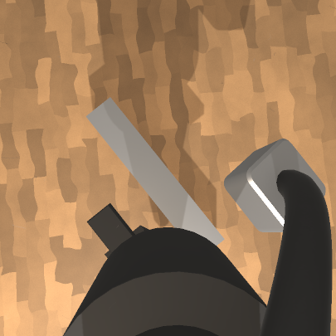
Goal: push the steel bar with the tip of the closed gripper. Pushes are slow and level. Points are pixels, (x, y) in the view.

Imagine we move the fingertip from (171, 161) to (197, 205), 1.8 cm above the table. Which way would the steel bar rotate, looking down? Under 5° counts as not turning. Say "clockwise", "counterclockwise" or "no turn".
no turn
